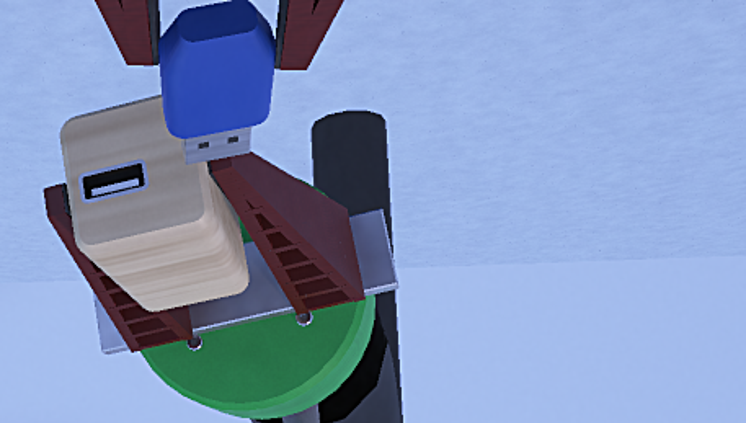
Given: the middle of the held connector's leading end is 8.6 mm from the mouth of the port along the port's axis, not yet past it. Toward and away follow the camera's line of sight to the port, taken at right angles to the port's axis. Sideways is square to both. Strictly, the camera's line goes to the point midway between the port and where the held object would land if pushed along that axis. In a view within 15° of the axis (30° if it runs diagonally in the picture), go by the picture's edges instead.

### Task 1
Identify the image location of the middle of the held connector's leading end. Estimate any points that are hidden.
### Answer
(215, 148)
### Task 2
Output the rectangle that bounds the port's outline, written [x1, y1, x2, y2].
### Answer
[81, 162, 145, 200]
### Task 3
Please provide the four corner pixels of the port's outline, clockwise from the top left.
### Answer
(81, 177), (141, 162), (145, 185), (85, 200)
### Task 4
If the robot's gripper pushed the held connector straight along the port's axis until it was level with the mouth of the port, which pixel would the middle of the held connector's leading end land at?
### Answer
(223, 166)
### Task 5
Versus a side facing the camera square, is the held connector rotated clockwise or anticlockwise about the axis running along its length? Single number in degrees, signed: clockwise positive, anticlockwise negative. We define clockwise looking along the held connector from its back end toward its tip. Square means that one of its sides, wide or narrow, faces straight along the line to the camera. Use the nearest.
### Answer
-12.8
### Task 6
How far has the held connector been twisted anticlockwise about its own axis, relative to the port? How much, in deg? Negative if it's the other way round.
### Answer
+2.9
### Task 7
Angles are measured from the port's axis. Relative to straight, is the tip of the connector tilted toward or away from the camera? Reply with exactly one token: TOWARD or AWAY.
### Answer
TOWARD
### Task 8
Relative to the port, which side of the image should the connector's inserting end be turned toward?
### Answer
Right
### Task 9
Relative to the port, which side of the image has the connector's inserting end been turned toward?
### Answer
Left
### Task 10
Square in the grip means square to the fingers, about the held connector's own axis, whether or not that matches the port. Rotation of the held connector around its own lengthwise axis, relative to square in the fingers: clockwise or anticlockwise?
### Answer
anticlockwise
